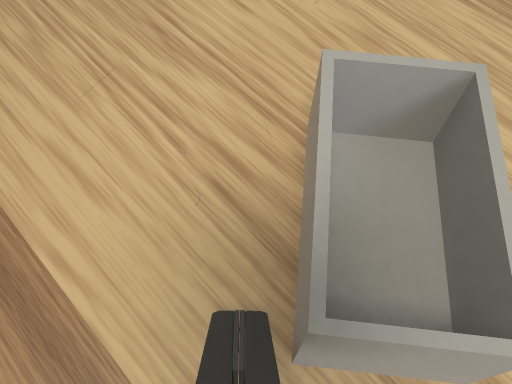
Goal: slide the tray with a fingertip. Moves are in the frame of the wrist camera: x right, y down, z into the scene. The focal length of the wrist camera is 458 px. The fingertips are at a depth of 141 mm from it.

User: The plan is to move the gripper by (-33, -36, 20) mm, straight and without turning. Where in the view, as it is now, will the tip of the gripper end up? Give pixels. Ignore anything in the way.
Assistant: (149, 198)

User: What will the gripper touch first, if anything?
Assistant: Nothing

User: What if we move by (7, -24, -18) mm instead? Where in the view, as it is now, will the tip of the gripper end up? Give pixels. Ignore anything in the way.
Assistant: (263, 245)
